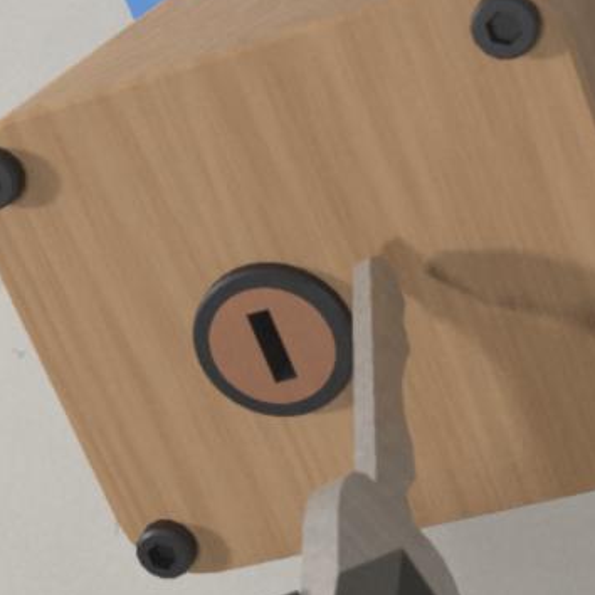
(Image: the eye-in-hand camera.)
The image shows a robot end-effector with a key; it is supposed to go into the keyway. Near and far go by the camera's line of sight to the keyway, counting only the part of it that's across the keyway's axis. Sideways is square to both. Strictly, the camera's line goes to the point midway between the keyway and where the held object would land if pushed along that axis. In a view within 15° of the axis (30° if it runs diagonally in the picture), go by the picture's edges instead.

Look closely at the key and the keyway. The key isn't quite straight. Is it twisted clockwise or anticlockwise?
anticlockwise
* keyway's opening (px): (272, 346)
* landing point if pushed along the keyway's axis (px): (381, 262)
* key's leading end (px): (379, 265)
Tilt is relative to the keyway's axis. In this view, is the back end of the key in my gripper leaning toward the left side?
No
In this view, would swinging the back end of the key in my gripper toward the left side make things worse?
No
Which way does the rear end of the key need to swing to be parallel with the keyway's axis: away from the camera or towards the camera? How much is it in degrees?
towards, 7°
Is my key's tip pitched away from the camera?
No.
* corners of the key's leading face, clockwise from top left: (365, 261), (382, 253), (393, 268), (377, 276)
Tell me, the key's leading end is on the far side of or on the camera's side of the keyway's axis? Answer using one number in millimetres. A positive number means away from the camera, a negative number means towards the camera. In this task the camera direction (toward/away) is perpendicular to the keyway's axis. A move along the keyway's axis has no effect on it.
-14.9
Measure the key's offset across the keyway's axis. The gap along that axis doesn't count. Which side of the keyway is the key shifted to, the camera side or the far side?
The camera side, 14.9 mm.
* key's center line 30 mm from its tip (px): (389, 525)
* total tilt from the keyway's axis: 20°
